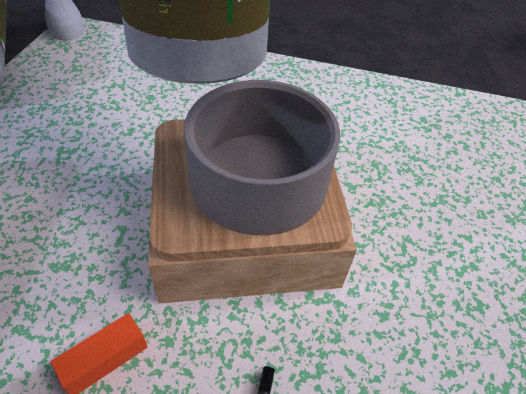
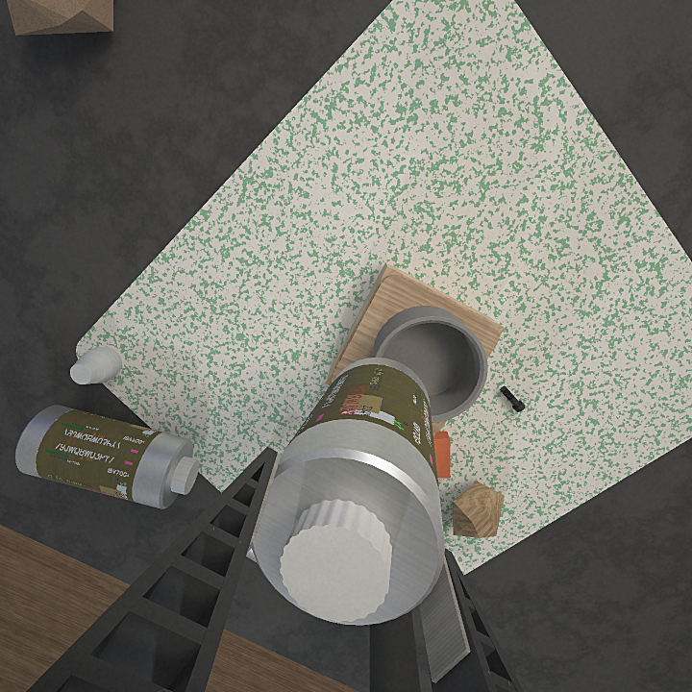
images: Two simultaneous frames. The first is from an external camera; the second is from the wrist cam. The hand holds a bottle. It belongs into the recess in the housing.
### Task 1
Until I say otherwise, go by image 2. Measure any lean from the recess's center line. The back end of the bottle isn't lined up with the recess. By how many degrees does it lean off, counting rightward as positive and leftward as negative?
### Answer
-5°

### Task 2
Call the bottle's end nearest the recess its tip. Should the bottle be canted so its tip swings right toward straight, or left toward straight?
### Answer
Left

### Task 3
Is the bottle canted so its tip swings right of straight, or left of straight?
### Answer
Right

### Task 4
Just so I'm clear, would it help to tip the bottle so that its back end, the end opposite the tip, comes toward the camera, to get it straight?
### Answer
No

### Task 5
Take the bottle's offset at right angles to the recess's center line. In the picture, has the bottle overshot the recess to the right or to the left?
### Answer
It has overshot to the left.

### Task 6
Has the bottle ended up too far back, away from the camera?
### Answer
Yes

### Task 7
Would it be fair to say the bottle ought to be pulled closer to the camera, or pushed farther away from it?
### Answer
pulled

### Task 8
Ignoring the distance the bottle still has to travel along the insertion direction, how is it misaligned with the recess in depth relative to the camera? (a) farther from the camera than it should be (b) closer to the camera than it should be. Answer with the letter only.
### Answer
a
